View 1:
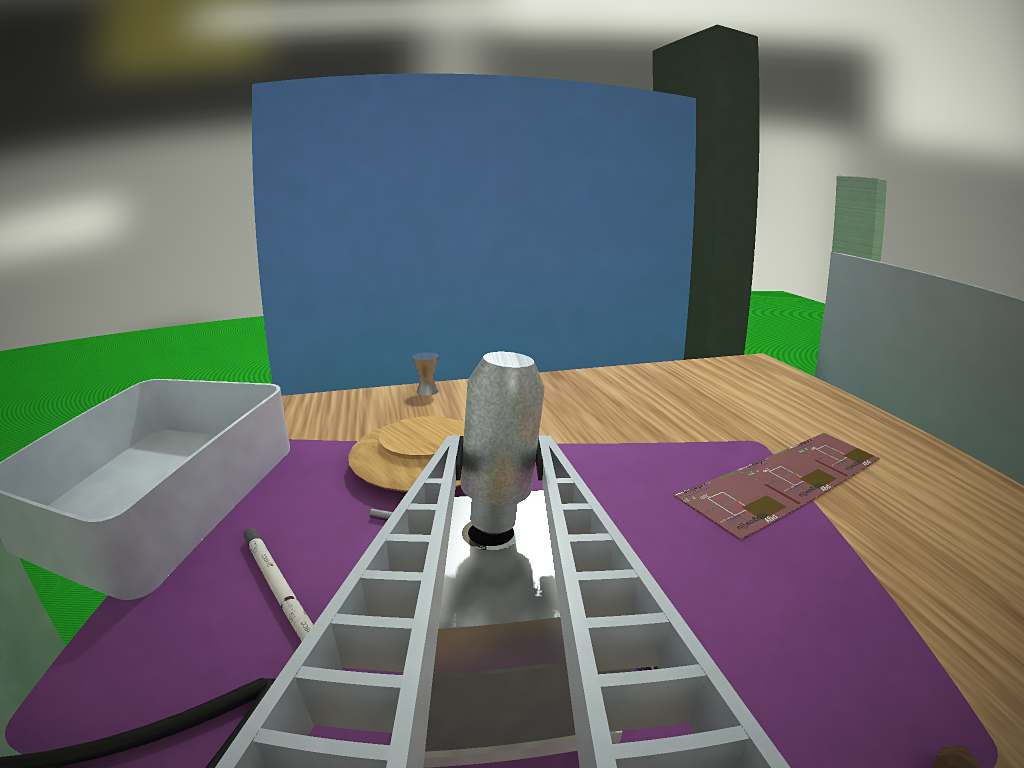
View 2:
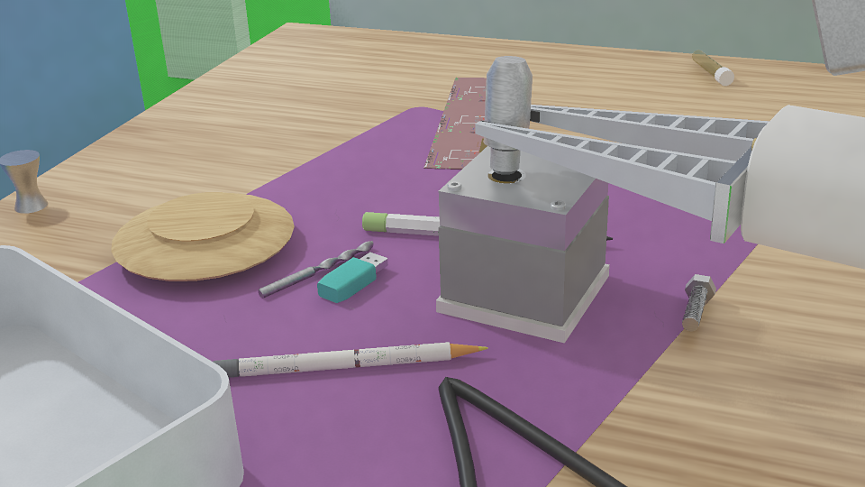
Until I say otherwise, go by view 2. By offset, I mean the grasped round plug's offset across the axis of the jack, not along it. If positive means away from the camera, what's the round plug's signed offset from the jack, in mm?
+1.1 mm
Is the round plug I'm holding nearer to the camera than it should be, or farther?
It's farther than it should be.
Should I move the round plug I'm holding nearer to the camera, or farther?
I should move it nearer.
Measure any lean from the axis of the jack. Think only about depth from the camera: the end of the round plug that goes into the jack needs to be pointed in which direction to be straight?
Away from the camera
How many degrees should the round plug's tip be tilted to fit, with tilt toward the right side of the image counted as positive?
2.9°
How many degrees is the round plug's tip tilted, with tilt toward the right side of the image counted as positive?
-2.9°
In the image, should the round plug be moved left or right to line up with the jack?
Right
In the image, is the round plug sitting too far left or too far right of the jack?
Left
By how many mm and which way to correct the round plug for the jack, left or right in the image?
1.1 mm right
